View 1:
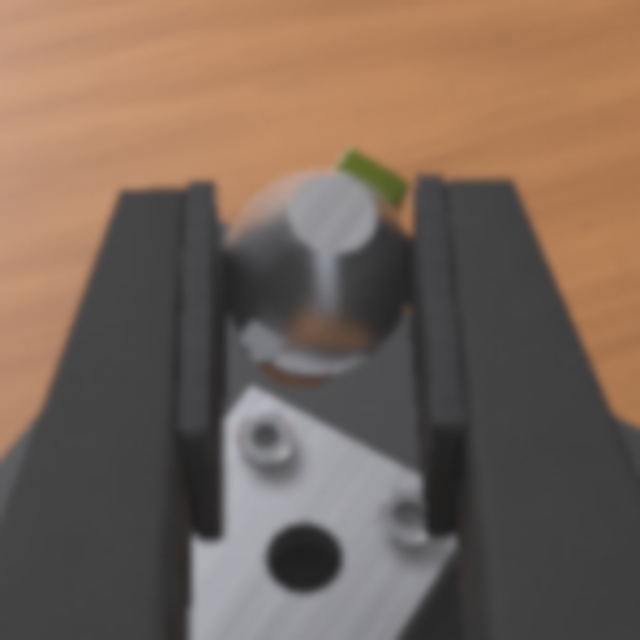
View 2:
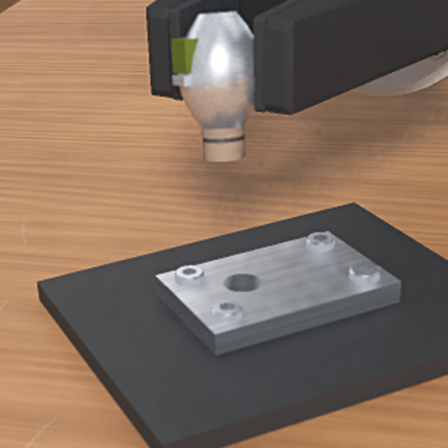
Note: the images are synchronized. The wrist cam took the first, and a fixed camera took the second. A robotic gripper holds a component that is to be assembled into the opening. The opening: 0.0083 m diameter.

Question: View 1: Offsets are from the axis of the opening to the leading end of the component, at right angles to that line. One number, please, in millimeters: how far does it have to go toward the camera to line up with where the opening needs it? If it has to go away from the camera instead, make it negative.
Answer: +6.2 mm
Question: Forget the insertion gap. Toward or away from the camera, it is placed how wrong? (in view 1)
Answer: Too far away from the camera
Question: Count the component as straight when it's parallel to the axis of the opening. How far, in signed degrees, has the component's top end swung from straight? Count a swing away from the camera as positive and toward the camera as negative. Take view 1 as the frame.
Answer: -10°
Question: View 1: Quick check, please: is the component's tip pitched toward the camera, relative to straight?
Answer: No
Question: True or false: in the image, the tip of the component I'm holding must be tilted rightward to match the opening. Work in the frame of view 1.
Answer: True
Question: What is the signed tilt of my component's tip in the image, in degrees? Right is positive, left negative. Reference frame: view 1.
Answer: -7°
